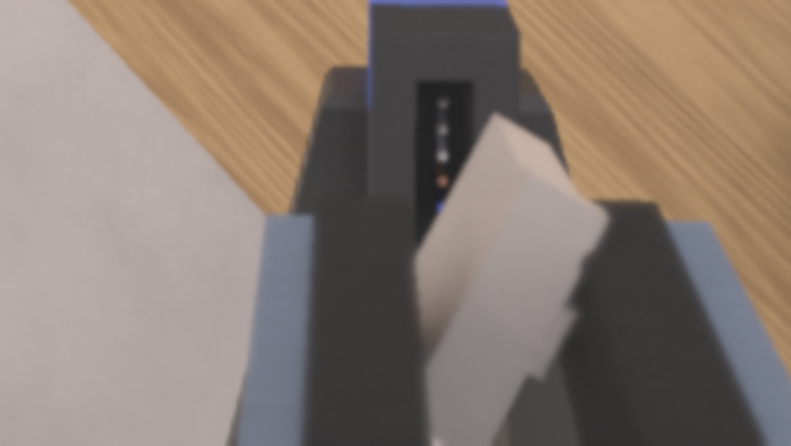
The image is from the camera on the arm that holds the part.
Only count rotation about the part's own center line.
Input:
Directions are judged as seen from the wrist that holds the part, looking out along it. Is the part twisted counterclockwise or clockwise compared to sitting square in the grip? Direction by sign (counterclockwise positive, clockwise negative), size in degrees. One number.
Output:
-29
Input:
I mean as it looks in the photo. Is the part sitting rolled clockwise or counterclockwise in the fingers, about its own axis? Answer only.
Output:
clockwise
